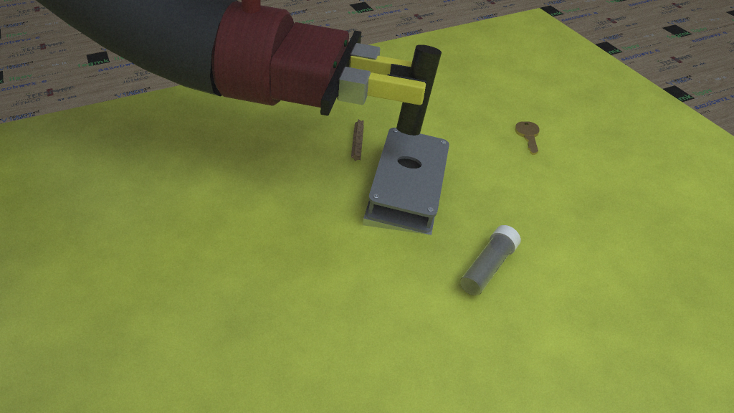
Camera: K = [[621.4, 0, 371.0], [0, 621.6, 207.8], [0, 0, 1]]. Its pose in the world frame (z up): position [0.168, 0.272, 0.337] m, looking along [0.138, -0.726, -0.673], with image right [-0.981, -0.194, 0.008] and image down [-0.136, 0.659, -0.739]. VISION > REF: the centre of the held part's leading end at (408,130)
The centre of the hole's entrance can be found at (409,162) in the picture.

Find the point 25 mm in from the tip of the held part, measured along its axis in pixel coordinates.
(415,102)

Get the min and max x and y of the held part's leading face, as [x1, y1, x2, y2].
[396, 125, 420, 135]

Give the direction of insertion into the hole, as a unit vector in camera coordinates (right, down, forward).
[-0.14, 0.71, 0.69]

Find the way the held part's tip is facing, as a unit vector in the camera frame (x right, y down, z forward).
[-0.18, 0.77, 0.61]

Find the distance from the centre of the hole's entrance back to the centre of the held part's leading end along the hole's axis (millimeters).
29 mm

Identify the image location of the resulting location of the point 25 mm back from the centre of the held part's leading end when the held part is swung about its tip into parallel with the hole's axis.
(414,103)

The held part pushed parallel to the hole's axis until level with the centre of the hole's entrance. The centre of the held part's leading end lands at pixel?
(401,158)

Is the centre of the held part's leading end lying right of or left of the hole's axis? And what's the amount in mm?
left, 7 mm

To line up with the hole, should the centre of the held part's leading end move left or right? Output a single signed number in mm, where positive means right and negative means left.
+7

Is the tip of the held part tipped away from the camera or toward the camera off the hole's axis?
toward

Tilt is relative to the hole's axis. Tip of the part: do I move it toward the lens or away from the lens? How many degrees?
Away from the lens, 6°

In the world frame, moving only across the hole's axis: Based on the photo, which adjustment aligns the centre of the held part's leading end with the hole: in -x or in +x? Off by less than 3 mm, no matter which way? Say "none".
-x

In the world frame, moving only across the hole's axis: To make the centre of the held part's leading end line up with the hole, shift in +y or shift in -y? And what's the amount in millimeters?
+y, 3 mm

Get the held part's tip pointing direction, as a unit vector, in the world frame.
[0.15, 0.10, -0.98]

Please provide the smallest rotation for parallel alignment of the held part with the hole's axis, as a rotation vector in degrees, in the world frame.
[-6, 1, -1]
